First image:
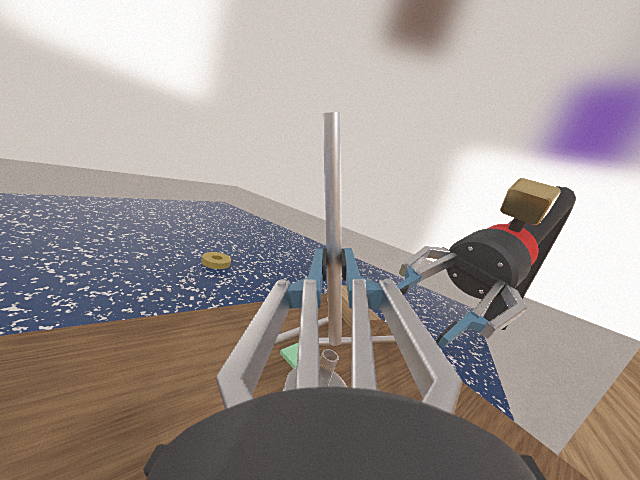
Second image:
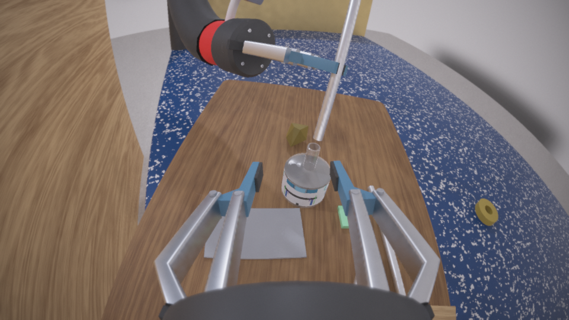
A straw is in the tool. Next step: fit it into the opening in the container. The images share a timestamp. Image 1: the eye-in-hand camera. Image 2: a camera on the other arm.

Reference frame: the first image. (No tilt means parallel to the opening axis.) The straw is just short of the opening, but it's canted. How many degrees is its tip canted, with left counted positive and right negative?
-15°
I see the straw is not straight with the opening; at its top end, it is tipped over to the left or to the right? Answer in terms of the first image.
It is tipped to the left.
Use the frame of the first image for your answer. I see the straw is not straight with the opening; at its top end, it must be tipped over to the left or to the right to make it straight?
It must be tipped to the right.
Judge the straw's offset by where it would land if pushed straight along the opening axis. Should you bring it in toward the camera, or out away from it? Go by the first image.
In toward the camera
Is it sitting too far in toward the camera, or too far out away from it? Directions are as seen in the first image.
Too far out away from it
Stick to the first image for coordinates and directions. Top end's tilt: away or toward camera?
toward
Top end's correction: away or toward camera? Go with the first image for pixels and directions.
away
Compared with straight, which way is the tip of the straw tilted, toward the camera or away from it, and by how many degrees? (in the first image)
Away from the camera, 12°
